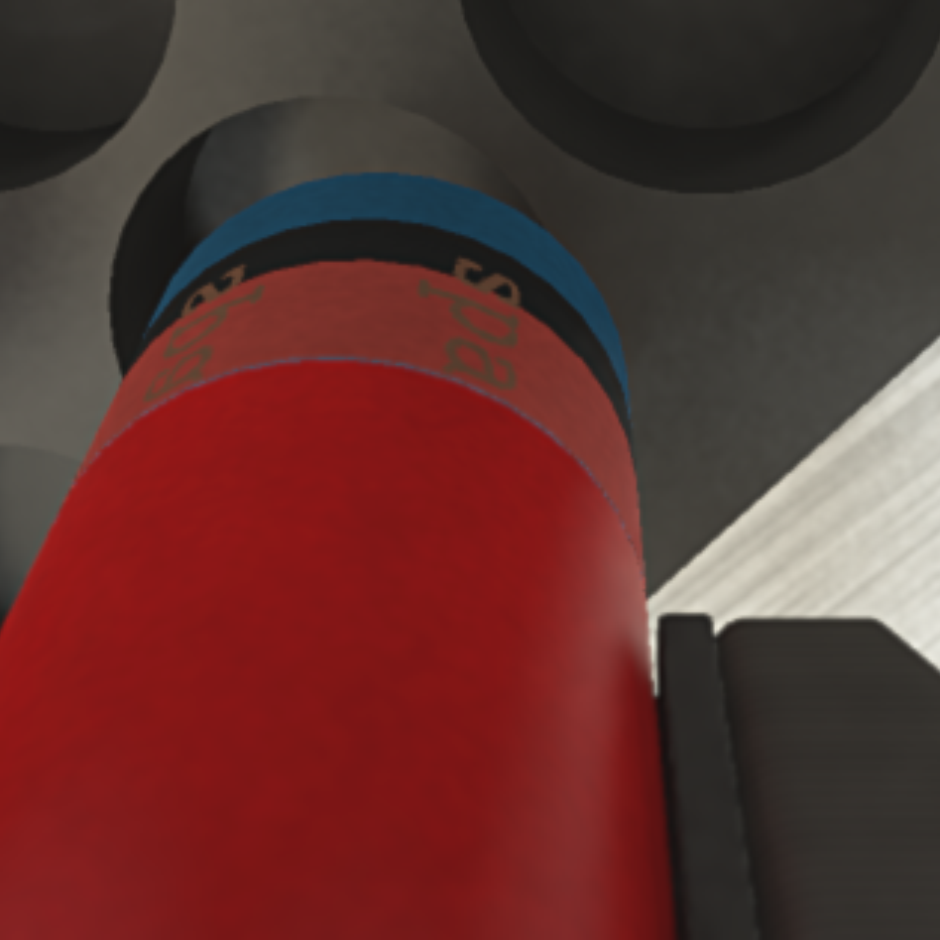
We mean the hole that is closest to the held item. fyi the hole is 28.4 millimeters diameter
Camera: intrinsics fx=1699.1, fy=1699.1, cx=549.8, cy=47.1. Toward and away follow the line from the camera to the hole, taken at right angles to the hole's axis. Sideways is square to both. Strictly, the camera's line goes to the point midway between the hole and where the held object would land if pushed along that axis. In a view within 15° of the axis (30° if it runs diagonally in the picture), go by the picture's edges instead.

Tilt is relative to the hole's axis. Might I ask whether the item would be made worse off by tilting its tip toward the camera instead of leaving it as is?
Yes
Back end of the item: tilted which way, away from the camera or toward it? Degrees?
Away from the camera, 2.3°
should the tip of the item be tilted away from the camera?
yes
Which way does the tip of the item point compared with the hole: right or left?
Left
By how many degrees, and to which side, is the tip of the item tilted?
7.7° to the left
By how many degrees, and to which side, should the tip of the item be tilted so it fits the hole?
7.7° to the right
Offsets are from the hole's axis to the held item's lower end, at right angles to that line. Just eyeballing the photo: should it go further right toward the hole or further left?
It should go further left.
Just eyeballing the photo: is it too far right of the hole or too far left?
It's too far right.
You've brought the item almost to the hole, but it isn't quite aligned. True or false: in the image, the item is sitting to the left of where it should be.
False
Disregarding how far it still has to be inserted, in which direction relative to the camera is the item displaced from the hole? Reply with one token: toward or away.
toward
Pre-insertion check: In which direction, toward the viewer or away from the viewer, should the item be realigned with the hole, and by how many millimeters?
Away from the viewer, 2.9 mm
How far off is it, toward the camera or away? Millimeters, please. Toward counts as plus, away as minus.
+2.9 mm
